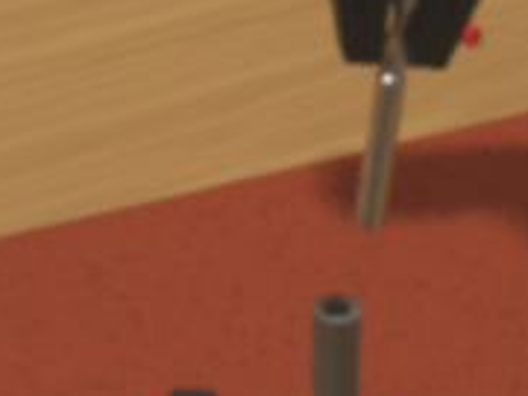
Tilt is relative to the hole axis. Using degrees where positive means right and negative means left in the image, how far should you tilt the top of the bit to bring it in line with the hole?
-6.0°

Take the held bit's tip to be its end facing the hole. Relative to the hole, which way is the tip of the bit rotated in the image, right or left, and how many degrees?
Left, 6.0 degrees

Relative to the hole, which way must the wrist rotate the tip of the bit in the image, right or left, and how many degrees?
Right, 6.0 degrees

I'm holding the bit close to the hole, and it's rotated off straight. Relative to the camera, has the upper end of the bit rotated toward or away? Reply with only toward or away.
away

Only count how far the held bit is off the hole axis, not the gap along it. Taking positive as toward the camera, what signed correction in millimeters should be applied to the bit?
-4.5 mm

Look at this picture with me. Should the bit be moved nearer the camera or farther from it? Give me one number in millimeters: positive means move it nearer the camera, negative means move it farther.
-4.5 mm

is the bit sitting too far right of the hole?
yes

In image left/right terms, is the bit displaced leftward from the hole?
No

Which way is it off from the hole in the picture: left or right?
Right
